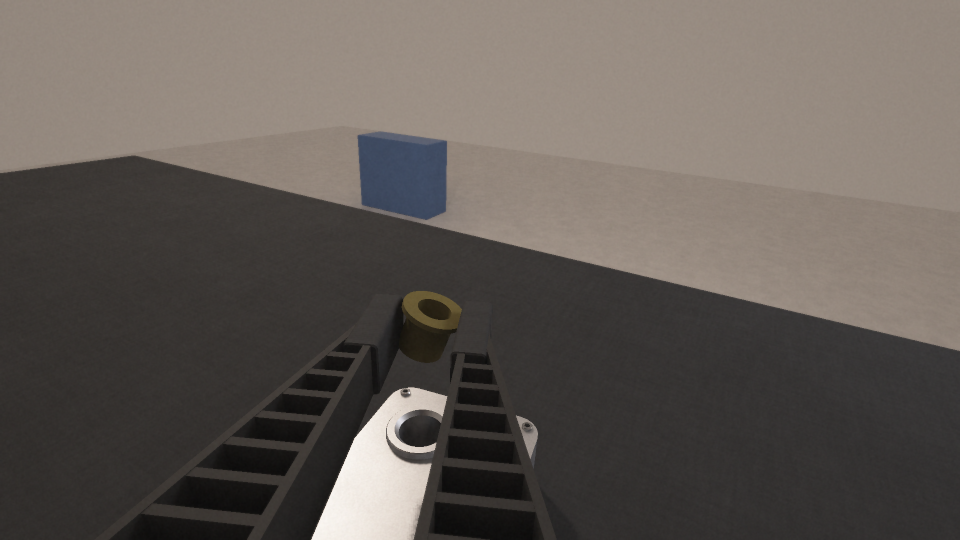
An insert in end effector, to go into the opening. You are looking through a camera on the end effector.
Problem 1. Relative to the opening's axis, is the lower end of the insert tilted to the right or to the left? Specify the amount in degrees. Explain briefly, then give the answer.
Lower end at (420,347)
10 mm back along its center line: (428,326)
If it were straight, that would be at (420,324)
The difference has a component of 8.3 px to the right
At about 2.76 px/mm, that's 8.3 / 2.76 = 3.0 mm
Its top leans asin(3.0 / 10) = 17° that way, so its lower end points to the left
Answer: 17° left

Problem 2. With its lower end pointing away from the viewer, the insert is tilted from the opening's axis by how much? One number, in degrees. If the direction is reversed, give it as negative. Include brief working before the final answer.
Lower end at (420,347)
10 mm back along its center line: (428,326)
If it were straight, that would be at (420,324)
The difference has a component of 0.9 px toward the viewer
At about 1.42 px/mm, that's 0.9 / 1.42 = 0.6 mm
Its top leans asin(0.6 / 10) = 3° that way, so its lower end points away from the viewer
Answer: 3

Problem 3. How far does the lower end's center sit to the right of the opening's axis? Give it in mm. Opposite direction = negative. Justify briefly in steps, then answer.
Lower end at (420,347), opening at (420,427)
Gap along the axis ≈ 38.4 mm
Pushed straight in, it lands at (421,426)
Its miss has a component of 0.2 px to the right
Scale that way ≈ 2.48 px/mm
Offset = 0.2 / 2.48 = 0.1 mm
Answer: 0.1
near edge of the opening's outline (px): (421,443)
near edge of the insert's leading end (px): (419,362)
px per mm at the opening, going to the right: 2.5
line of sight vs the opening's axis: 47°
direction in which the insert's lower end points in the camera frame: [-0.35, 0.84, 0.41]
